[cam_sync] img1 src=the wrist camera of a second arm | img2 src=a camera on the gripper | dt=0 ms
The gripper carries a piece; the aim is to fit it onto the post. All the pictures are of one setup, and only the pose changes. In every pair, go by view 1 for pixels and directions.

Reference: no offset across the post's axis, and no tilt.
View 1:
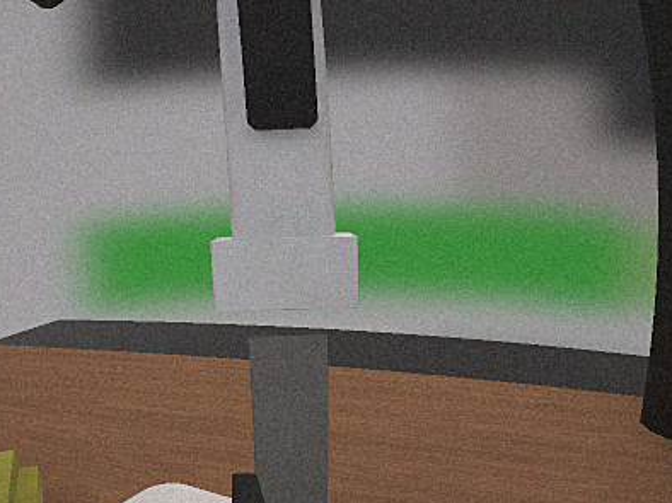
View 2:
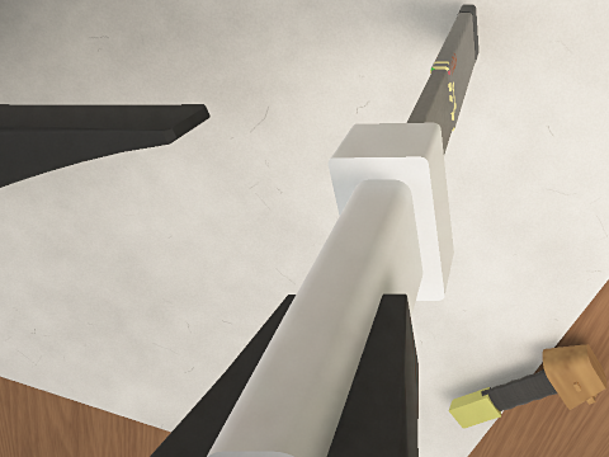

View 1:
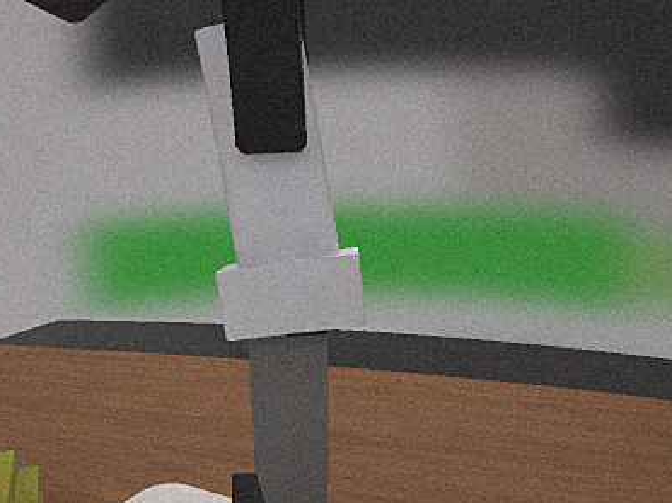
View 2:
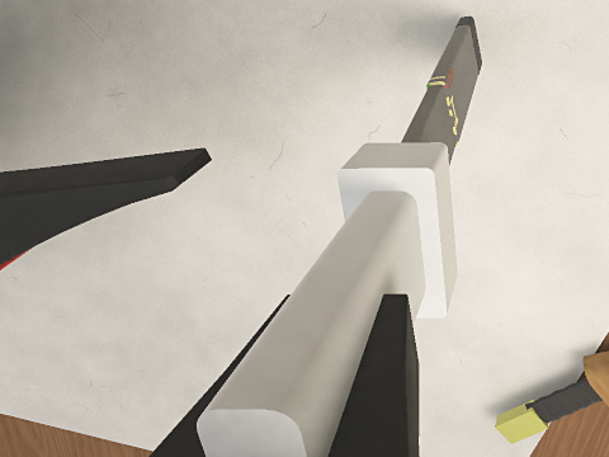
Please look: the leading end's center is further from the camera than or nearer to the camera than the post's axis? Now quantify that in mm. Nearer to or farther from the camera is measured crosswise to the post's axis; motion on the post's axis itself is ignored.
0.0 mm
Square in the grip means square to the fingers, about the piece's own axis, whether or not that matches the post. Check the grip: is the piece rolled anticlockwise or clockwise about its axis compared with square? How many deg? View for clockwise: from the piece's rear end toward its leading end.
0°
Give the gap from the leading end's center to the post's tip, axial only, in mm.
1.7

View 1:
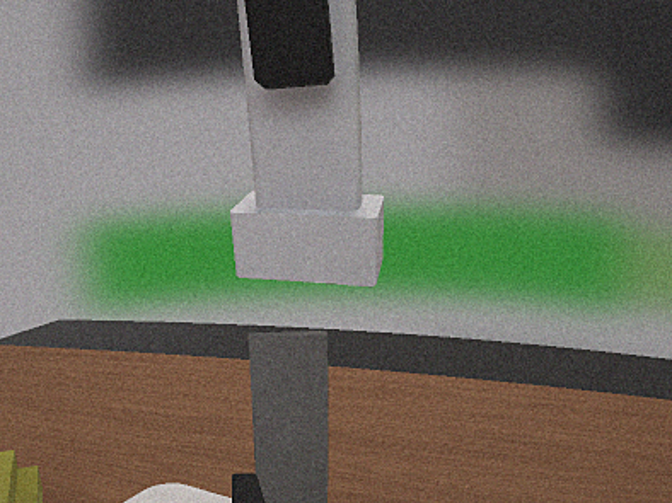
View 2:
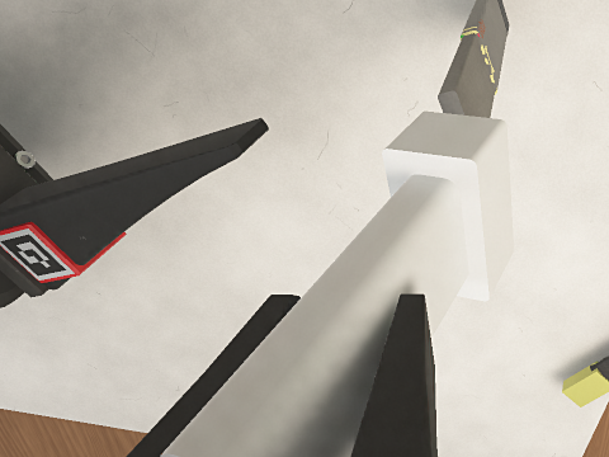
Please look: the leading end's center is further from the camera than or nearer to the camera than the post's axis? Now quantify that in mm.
1.6 mm further
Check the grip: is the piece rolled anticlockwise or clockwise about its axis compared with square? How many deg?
1° anticlockwise
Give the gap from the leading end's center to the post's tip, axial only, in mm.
12.7

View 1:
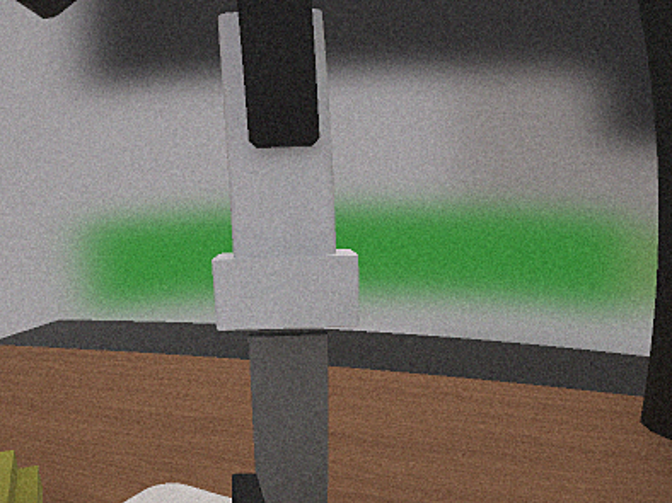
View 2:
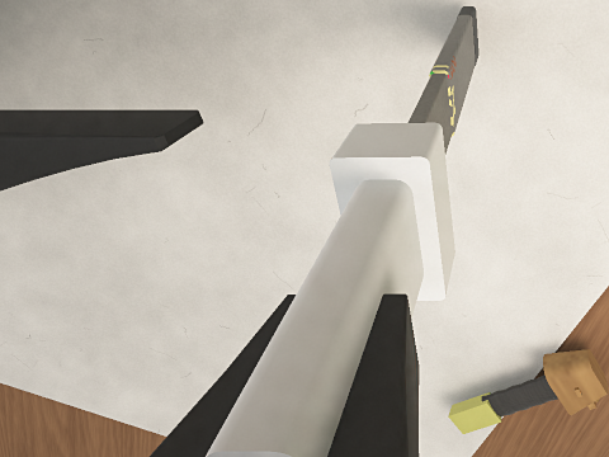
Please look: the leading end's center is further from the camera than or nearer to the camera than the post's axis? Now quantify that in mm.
0.0 mm
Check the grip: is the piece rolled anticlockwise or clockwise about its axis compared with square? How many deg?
0°
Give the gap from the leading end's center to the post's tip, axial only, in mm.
2.6

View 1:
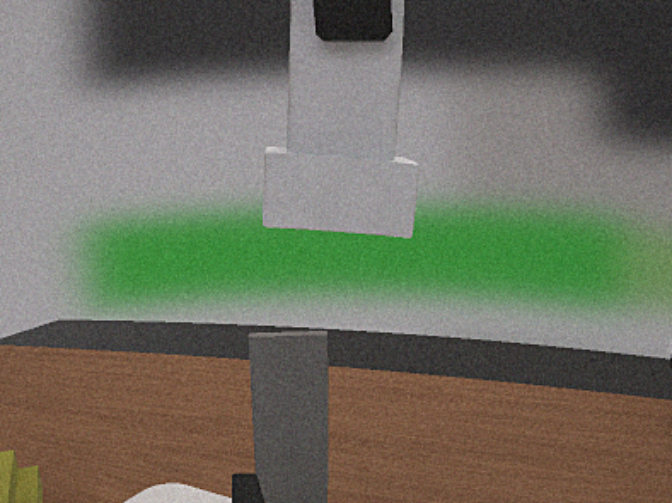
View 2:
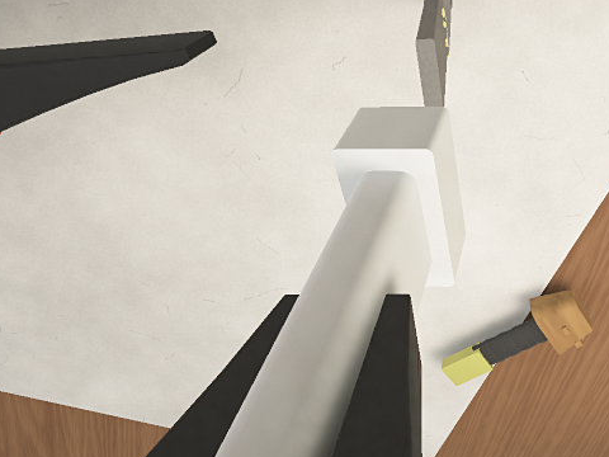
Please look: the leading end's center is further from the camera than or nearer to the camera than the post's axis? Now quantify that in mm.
2.4 mm nearer
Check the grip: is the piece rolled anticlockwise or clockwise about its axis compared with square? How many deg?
1° anticlockwise
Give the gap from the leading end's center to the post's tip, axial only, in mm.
21.1
